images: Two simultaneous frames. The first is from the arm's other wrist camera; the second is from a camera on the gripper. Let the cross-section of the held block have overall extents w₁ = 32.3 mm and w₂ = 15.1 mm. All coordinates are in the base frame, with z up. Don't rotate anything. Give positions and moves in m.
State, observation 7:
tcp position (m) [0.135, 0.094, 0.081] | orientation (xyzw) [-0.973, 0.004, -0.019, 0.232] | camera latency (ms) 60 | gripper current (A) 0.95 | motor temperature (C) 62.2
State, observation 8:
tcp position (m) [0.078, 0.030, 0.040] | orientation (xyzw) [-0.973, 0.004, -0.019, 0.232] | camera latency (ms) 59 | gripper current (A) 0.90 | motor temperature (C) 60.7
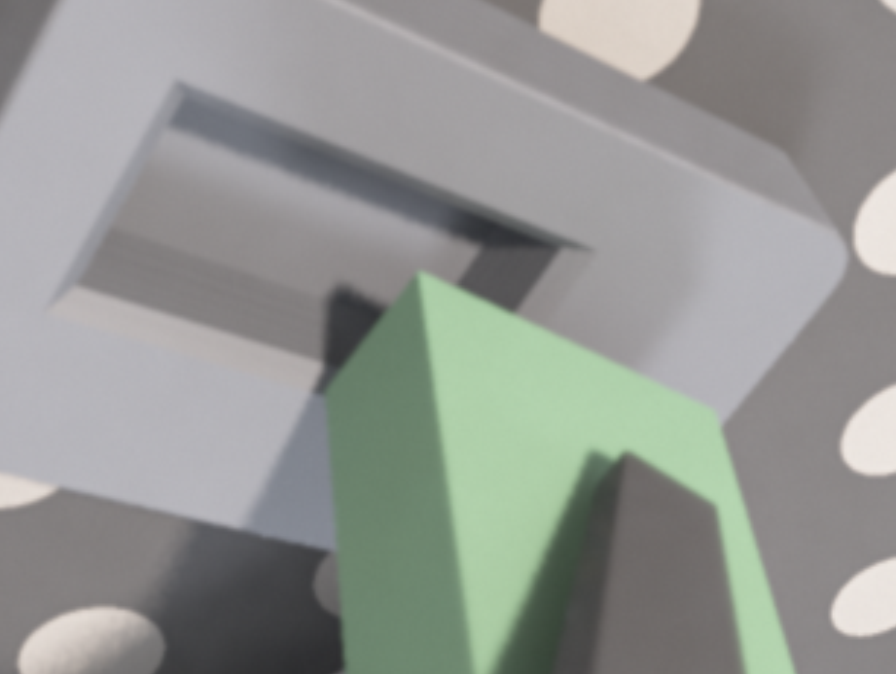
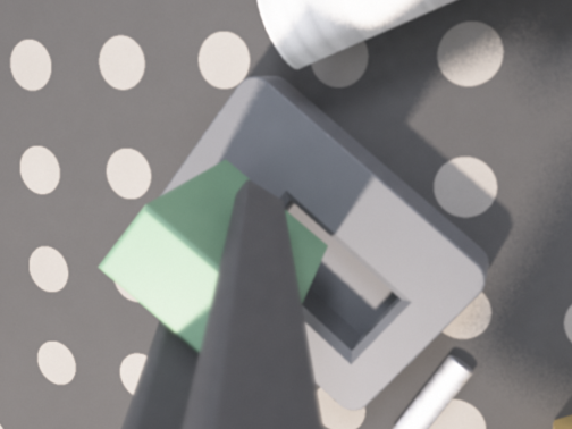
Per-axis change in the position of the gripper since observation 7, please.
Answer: [-0.057, -0.064, -0.041]
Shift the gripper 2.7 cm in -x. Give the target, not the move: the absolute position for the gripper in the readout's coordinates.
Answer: [0.051, 0.030, 0.040]
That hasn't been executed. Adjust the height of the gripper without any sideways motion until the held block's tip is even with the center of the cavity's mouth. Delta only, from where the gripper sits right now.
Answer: [0.000, 0.000, -0.005]
